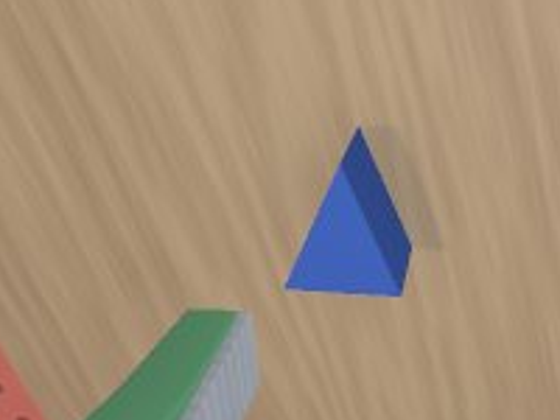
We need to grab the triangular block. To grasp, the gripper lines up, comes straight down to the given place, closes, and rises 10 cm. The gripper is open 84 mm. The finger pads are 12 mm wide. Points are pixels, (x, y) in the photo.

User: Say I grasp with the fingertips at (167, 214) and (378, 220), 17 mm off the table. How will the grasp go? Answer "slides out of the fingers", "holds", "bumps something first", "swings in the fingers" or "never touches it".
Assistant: bumps something first
